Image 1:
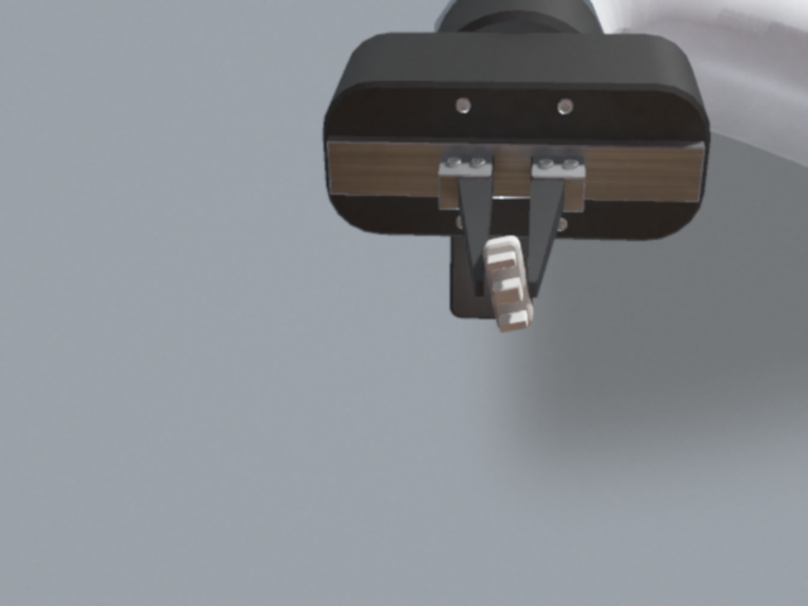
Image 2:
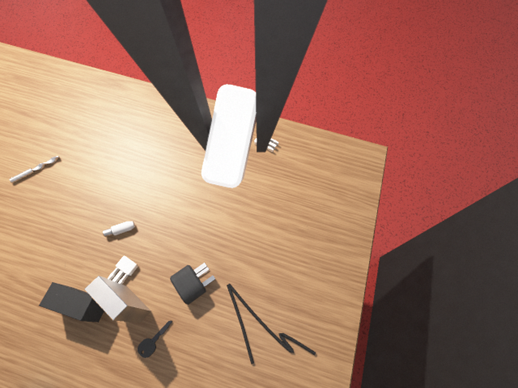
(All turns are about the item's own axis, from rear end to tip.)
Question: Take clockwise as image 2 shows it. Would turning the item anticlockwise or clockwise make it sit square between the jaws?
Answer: anticlockwise
